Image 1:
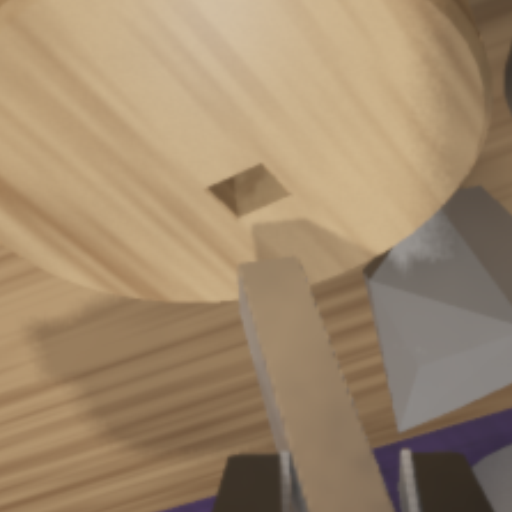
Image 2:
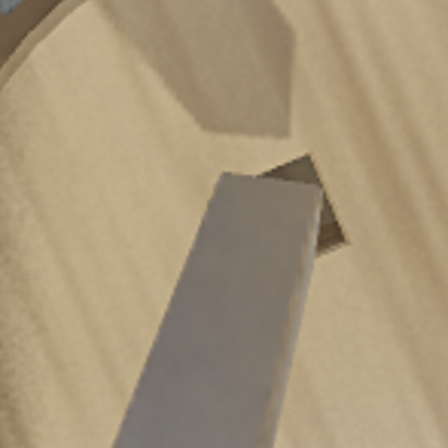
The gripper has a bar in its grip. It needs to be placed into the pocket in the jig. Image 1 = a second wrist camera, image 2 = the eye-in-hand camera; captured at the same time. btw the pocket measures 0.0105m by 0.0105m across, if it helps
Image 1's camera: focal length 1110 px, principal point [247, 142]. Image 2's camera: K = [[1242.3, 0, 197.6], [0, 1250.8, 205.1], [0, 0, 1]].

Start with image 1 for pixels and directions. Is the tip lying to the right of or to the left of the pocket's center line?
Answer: Right

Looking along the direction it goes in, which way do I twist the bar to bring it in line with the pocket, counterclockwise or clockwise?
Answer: Twist it 30° counterclockwise.

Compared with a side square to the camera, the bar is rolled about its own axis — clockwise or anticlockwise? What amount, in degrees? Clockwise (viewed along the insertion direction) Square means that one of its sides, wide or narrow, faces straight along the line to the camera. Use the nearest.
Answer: 13° clockwise

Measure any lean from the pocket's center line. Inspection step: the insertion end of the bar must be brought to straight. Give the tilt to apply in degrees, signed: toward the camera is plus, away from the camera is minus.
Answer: 22°

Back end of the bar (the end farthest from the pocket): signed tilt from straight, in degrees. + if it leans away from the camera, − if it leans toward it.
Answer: -22°

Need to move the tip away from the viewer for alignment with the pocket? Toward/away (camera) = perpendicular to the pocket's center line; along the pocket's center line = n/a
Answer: No

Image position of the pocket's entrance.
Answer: [249, 193]

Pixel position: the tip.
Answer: [269, 286]

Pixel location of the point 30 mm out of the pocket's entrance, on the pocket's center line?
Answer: [269, 347]

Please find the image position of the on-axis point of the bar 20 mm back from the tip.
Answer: [294, 362]

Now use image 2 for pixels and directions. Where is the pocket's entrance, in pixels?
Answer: [283, 216]

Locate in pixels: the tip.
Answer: [266, 224]

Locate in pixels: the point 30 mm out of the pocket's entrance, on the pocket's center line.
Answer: [274, 262]

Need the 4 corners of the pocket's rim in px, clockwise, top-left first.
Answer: [221, 190], [308, 153], [346, 241], [258, 277]

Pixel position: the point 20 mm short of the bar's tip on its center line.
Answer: [230, 342]

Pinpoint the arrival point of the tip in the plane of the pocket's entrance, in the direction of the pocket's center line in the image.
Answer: [272, 201]

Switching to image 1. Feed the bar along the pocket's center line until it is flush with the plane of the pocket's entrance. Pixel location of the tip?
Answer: [257, 198]
